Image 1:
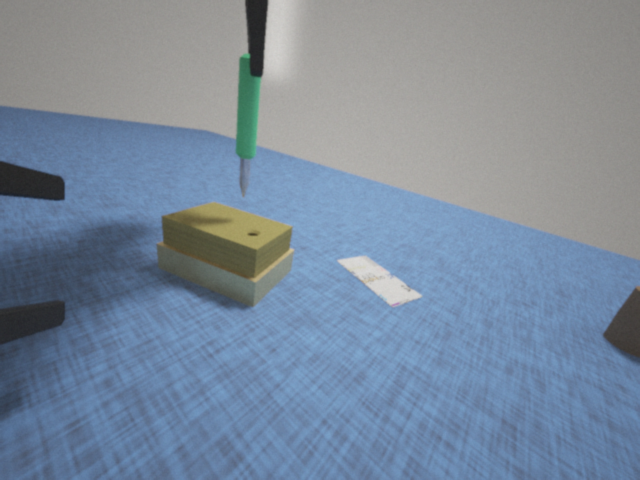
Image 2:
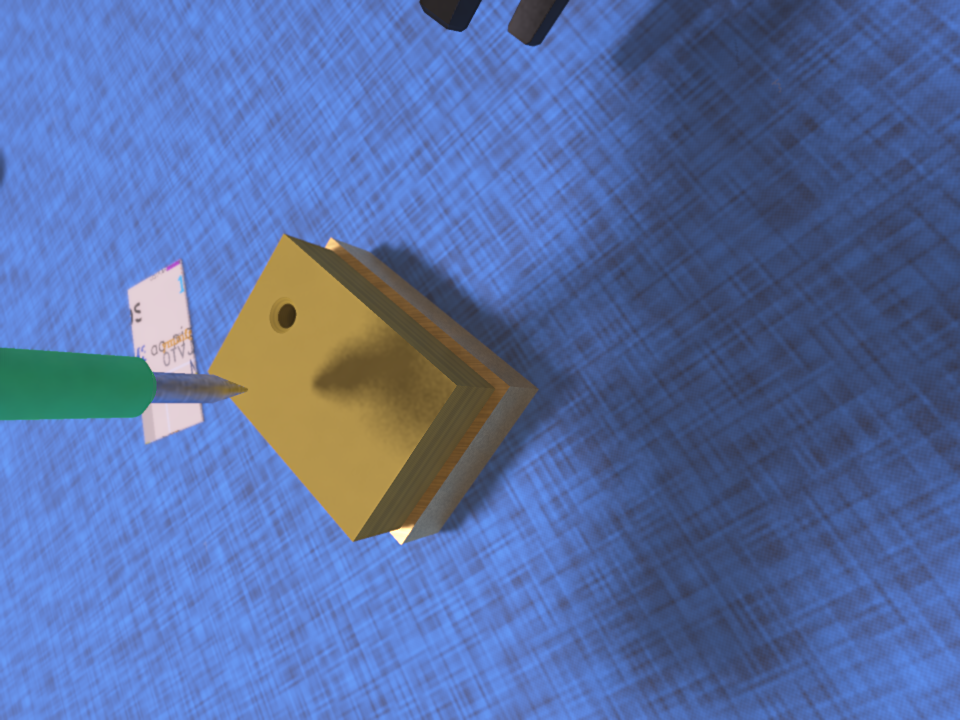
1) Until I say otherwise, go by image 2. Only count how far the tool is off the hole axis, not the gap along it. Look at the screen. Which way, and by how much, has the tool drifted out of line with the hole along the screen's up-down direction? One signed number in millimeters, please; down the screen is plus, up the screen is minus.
+17.3 mm

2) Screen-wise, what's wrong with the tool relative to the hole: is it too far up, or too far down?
It's too far down on the screen.

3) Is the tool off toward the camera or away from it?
toward
